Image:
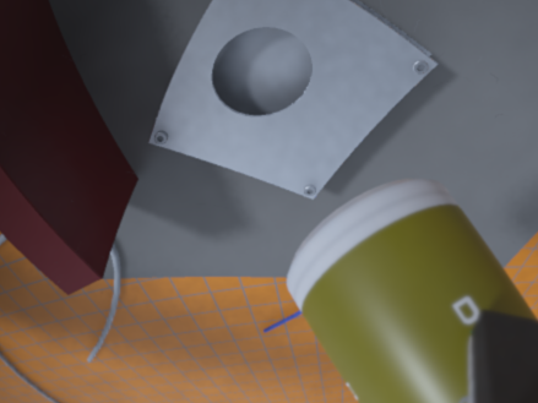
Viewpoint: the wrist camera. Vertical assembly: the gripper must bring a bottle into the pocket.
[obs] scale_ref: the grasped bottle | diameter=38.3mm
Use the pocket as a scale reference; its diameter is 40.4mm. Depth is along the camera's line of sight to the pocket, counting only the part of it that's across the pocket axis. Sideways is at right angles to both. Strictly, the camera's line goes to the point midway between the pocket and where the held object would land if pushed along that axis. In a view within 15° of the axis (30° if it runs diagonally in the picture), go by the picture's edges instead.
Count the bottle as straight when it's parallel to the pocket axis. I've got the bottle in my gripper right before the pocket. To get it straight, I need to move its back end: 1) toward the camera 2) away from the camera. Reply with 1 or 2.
1
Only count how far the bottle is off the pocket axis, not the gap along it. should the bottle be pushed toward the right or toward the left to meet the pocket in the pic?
toward the left
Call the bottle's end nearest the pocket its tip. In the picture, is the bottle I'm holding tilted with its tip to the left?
Yes
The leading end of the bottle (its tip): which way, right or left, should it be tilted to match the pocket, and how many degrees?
Right, 26°
